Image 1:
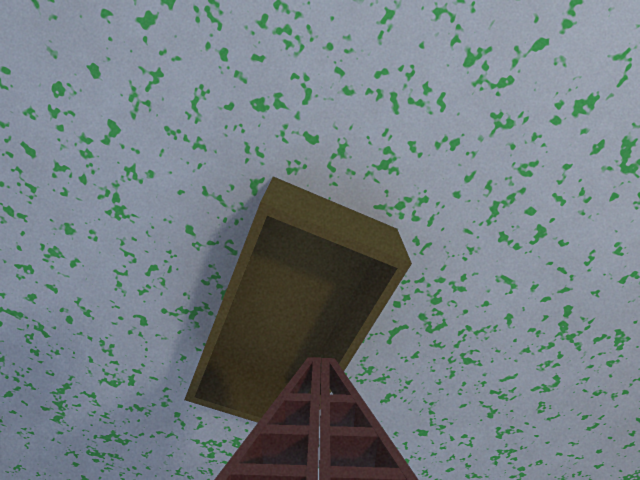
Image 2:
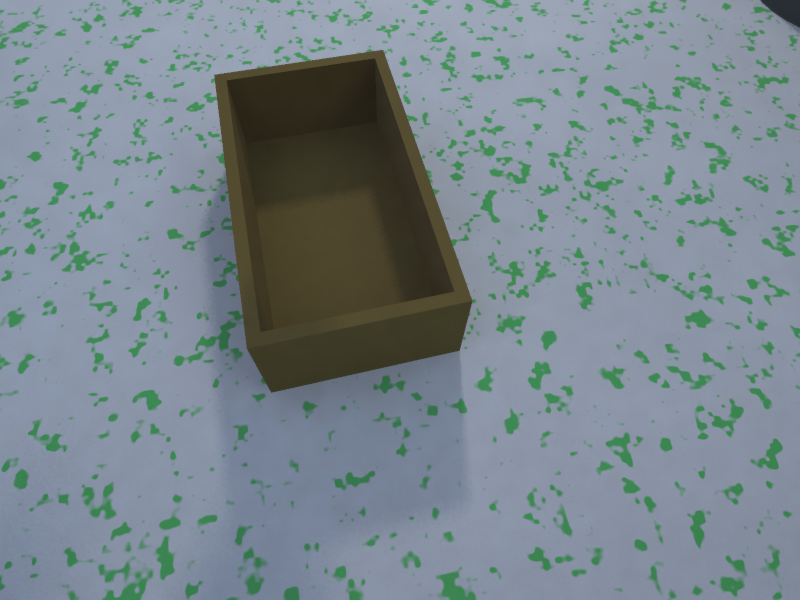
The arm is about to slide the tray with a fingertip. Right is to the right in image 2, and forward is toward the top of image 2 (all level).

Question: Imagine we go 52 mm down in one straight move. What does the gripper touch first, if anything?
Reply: Nothing
